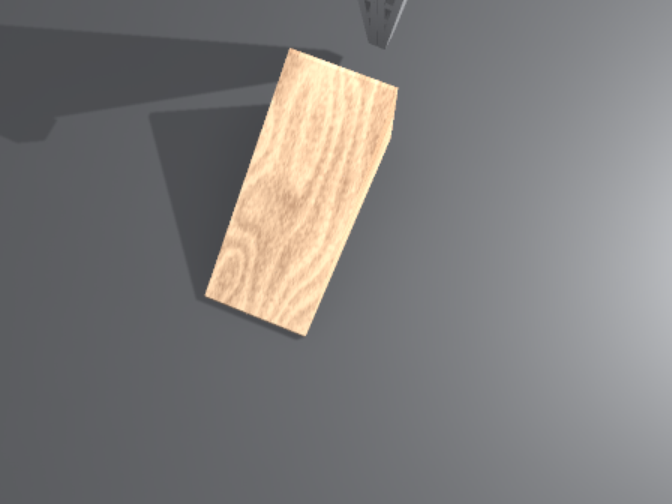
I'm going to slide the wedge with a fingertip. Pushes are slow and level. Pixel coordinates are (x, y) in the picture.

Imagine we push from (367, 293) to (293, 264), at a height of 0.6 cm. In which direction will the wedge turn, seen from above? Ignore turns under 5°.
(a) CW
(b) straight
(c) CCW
a
